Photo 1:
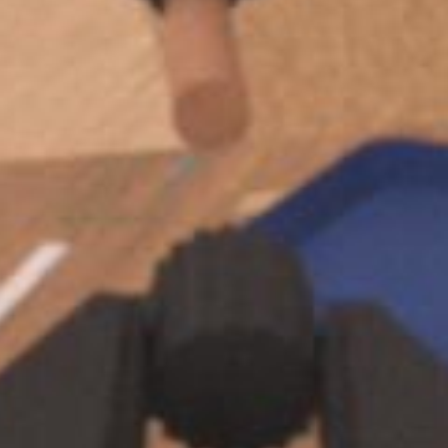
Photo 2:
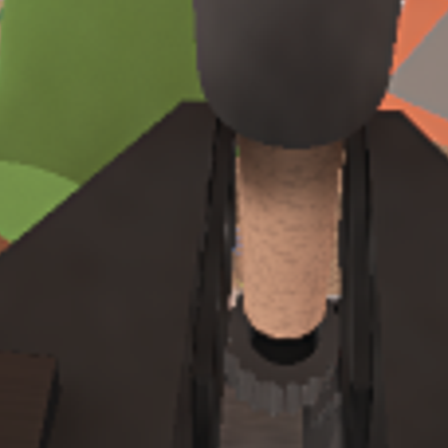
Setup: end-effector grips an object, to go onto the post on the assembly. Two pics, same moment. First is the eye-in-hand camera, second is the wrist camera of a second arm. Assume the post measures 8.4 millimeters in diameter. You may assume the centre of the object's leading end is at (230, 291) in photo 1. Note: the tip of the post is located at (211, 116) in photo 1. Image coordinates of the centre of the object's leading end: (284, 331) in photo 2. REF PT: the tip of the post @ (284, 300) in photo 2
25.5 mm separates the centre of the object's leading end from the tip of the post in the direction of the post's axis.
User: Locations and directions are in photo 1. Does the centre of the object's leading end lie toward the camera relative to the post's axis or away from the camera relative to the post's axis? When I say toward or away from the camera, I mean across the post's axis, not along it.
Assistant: away
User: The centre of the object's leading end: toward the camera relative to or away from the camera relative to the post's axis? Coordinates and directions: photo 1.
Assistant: away
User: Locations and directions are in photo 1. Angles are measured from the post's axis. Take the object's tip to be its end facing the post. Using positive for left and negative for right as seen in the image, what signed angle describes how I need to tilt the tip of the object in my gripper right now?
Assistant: 3°
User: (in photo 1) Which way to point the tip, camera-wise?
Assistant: Away from the camera.
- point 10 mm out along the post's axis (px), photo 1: (217, 157)
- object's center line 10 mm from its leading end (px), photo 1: (233, 359)
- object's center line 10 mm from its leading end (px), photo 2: (279, 353)
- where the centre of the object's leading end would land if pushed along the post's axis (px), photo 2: (287, 248)
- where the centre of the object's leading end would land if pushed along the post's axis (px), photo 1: (213, 167)
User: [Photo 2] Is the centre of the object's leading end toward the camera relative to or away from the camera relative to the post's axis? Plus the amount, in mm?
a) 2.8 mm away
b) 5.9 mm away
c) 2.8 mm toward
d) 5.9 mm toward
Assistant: b
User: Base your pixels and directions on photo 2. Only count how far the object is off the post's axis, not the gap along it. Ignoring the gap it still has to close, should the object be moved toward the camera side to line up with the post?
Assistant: Yes
